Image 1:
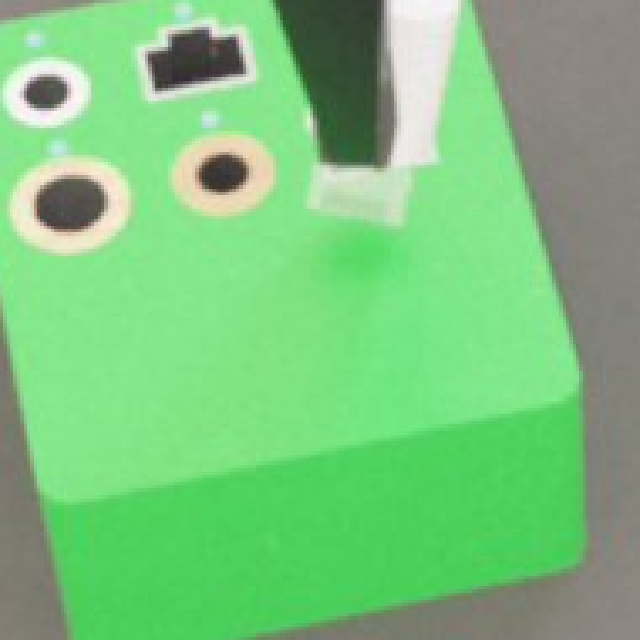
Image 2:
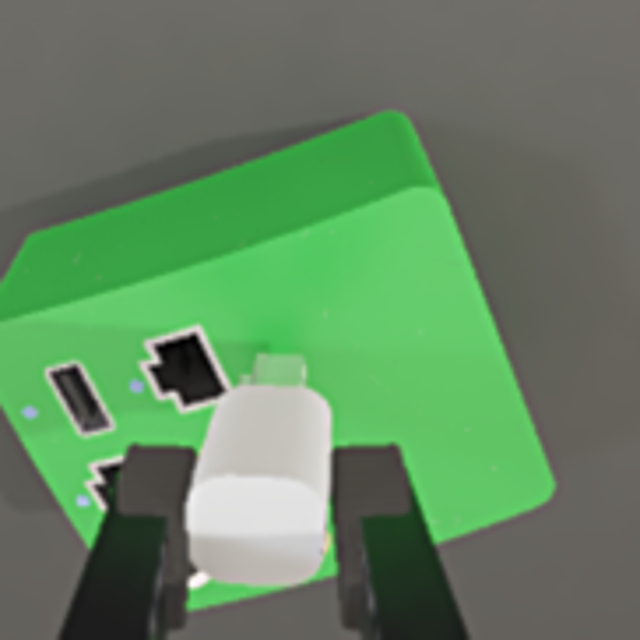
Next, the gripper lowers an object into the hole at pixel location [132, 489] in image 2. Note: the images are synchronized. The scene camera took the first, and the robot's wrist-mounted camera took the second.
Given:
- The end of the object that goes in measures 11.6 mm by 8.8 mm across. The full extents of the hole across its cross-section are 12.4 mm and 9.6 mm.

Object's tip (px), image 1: (357, 197)
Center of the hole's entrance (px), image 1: (196, 63)
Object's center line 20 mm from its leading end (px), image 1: (377, 87)
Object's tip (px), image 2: (280, 390)
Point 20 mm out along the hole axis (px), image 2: (115, 570)
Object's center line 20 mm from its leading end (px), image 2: (270, 451)
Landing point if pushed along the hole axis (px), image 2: (280, 368)
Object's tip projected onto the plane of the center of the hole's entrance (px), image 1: (360, 228)

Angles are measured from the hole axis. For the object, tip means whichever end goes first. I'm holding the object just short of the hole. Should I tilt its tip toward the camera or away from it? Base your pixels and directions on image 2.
Toward the camera.

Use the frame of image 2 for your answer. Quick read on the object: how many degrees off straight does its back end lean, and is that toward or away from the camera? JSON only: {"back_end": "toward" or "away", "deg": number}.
{"back_end": "toward", "deg": 9.3}

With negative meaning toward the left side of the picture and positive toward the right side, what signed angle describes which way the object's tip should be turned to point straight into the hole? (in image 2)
-5.2°

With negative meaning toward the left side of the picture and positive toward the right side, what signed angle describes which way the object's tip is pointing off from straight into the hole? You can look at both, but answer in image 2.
+5.2°

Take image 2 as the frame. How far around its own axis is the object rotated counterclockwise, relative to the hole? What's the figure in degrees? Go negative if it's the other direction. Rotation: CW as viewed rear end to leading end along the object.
-21.6

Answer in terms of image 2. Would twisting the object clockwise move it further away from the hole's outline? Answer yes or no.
Yes

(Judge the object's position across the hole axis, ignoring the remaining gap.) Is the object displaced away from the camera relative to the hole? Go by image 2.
No

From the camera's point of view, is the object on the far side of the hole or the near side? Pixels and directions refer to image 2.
The near side

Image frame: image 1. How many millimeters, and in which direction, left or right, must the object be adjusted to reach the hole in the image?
18 mm, left

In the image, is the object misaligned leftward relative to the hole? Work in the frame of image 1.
No
